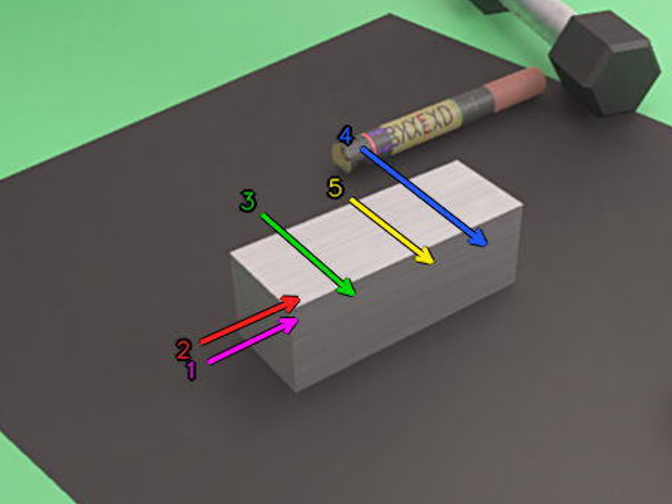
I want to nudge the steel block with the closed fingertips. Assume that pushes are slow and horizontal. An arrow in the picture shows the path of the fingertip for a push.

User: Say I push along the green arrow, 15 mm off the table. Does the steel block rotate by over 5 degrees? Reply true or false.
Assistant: true
